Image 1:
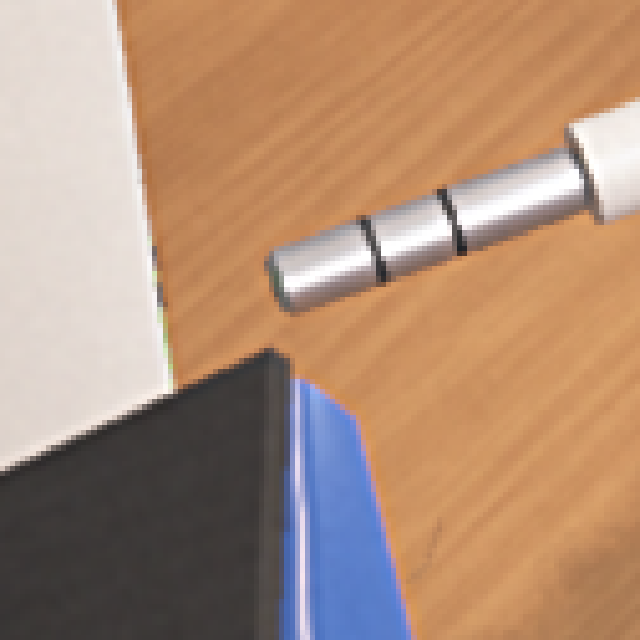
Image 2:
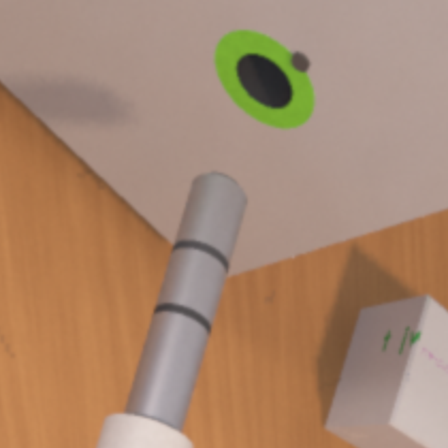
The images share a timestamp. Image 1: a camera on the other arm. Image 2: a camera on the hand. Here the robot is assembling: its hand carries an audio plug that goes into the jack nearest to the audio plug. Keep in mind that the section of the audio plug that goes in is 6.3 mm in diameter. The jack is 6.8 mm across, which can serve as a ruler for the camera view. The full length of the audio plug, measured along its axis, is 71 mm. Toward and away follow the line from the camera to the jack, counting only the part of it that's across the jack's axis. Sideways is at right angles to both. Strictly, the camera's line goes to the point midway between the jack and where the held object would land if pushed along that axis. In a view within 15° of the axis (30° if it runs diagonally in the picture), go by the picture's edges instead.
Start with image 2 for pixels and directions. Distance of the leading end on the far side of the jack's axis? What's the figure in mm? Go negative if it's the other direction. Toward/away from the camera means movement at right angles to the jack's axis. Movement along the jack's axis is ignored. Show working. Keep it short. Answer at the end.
Image 2: leading end at (221, 186), jack at (264, 81)
Image 1: leading end at (272, 286), jack at (160, 302)
Let g be the gap along the axis, d the offset away from image 2's camera, and s the offset to the right in image 2
s ≈ 1.2 mm
In image 2 it looks 10.9 mm out along the axis: 0.79 g + 0.62 d = 10.9
In image 1 it looks 10.1 mm out along the axis: 1.0 g = 10.1
Solving: g = 10.1 mm, d = 4.7 mm
Final answer: 4.7
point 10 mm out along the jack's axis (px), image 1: (273, 283)
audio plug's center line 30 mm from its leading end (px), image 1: (583, 175)
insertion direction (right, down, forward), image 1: [-0.98, 0.15, -0.11]
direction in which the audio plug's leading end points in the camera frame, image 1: [-0.94, 0.32, -0.13]
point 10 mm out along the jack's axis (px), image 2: (224, 156)
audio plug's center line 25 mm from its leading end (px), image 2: (161, 392)
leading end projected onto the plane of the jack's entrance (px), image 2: (259, 114)
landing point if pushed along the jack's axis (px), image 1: (160, 304)
